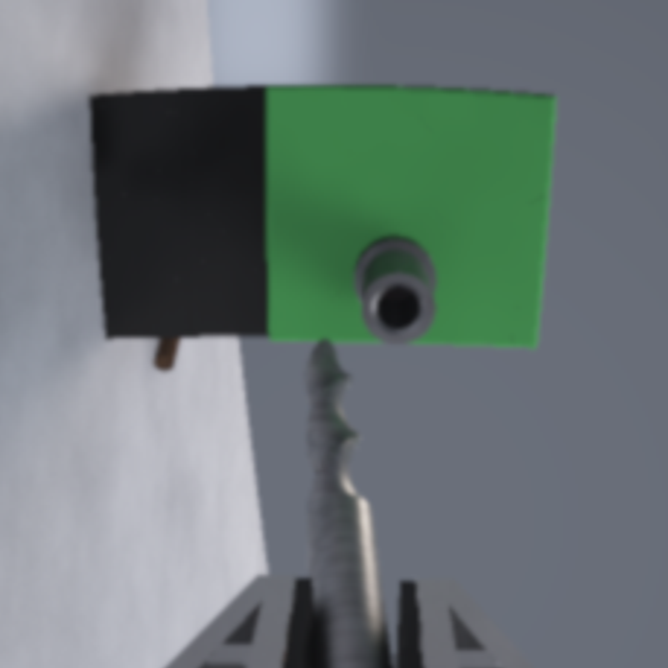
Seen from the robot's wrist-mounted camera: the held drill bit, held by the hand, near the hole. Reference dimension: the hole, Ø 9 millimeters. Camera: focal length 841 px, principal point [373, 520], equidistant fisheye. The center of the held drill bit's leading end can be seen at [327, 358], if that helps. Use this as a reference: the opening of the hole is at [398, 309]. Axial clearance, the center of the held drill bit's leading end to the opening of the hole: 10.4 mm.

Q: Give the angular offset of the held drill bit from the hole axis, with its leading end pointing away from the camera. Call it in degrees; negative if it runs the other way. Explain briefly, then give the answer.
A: Leading end at [327, 358]
50 mm back along its center line: [338, 502]
If it were straight, that would be at [308, 475]
The difference has a component of 27.3 px away from the camera
At about 6.52 px/mm, that's 27.3 / 6.52 = 4.2 mm
Its tail end leans asin(4.2 / 50) = 5° that way, so its leading end points towards the camera
=> -5
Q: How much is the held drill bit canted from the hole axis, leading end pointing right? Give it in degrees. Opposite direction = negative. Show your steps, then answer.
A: Leading end at [327, 358]
50 mm back along its center line: [338, 502]
If it were straight, that would be at [308, 475]
The difference has a component of 30.0 px right
At about 7.32 px/mm, that's 30.0 / 7.32 = 4.1 mm
Its tail end leans asin(4.1 / 50) = 5° that way, so its leading end points left
=> -5
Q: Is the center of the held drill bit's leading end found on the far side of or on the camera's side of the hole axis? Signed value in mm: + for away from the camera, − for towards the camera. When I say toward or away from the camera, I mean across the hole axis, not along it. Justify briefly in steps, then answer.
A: Leading end at [327, 358], hole at [398, 309]
Gap along the axis ≈ 10.4 mm
Pushed straight in, it lands at [330, 342]
Its miss has a component of 36.1 px away from the camera
Scale that way ≈ 4.79 px/mm
Offset = 36.1 / 4.79 = 7.5 mm
=> 7.5
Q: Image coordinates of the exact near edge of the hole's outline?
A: [399, 287]
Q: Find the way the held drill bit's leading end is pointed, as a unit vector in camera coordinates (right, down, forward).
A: [-0.08, -0.56, 0.82]
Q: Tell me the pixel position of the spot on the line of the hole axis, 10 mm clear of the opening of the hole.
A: [399, 323]
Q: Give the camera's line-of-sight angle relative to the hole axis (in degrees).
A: 15
